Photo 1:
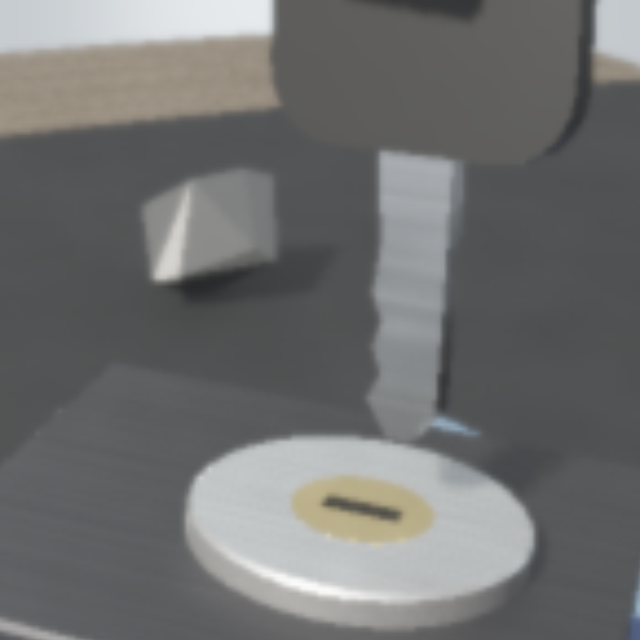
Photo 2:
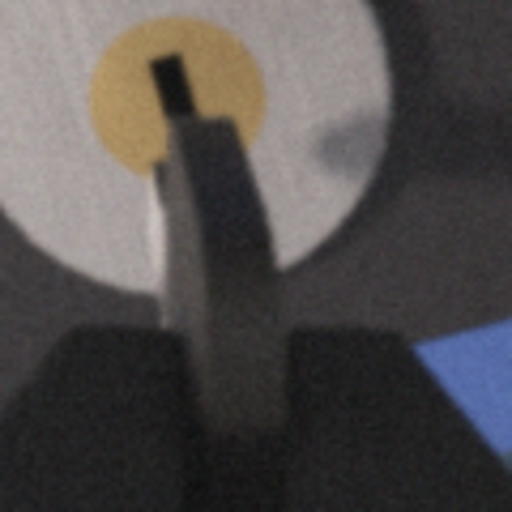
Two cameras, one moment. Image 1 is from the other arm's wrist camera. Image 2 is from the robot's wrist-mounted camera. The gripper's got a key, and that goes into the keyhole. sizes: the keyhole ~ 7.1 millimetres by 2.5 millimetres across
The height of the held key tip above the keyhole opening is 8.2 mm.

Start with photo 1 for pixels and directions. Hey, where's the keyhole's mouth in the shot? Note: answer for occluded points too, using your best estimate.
(362, 508)

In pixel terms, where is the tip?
(402, 436)

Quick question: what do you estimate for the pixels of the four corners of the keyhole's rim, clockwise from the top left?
(327, 494), (404, 511), (398, 523), (320, 506)

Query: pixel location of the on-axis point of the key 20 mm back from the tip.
(418, 200)

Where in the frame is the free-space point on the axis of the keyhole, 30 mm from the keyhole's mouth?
(399, 176)

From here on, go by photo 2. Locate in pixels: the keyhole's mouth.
(177, 100)

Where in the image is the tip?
(165, 191)

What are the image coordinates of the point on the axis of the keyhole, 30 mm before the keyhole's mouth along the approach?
(161, 299)

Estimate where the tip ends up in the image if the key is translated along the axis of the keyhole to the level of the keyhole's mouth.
(169, 143)

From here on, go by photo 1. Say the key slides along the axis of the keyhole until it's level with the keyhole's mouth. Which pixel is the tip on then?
(391, 522)

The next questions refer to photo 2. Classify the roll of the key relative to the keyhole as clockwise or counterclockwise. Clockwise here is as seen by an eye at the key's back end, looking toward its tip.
clockwise

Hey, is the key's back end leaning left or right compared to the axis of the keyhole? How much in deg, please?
5.5° right

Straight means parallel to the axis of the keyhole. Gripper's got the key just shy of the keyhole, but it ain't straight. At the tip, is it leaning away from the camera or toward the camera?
Away

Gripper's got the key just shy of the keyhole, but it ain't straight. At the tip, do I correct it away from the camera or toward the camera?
Toward

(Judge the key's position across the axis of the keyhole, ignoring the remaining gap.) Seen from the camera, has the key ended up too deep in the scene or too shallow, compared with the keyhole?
Too deep

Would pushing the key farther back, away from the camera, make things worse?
Yes
